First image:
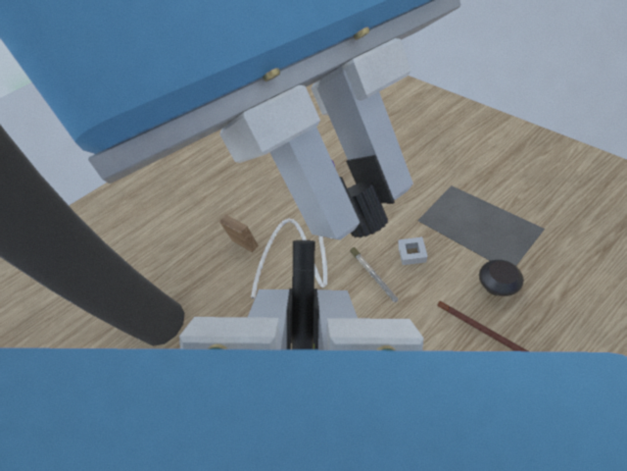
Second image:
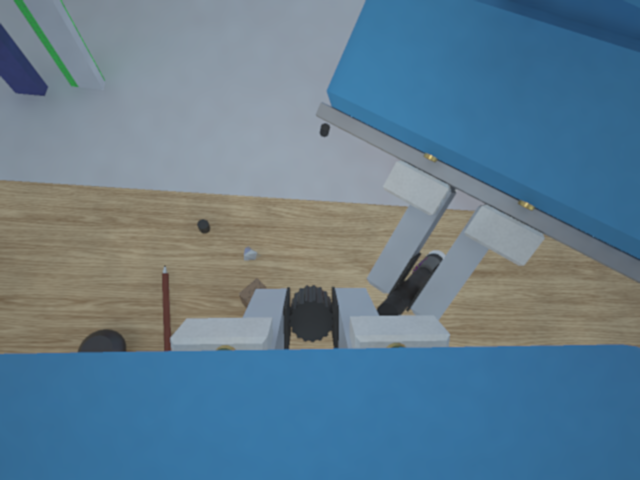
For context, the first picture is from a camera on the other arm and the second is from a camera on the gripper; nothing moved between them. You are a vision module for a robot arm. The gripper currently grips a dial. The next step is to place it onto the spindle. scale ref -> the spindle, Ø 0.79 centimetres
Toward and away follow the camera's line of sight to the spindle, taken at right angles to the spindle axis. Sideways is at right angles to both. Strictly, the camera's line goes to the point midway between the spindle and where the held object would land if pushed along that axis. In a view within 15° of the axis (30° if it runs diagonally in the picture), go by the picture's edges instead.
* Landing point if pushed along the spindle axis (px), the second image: [316, 300]
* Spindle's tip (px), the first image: [303, 241]
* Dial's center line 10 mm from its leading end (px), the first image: [359, 204]
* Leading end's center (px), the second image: [311, 303]
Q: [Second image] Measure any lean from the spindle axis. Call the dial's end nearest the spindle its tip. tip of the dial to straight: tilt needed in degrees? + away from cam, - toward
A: -21.3°
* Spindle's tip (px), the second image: [387, 313]
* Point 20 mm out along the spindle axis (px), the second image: [366, 336]
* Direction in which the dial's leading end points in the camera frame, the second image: [-0.02, -0.21, 0.98]
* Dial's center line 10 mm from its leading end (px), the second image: [311, 314]
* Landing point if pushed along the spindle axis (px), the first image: [369, 237]
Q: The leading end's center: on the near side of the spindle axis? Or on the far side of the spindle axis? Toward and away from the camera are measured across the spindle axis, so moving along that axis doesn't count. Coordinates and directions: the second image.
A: Far side
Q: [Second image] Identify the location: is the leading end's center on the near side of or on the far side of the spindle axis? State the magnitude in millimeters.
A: 20.3 mm to the far side
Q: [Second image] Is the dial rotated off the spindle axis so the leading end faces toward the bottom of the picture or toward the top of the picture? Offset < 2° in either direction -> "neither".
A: Up
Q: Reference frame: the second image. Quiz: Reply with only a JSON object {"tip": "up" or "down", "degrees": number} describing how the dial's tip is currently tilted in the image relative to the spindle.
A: {"tip": "up", "degrees": 21.4}
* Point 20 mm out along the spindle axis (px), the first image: [304, 182]
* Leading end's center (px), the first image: [369, 227]
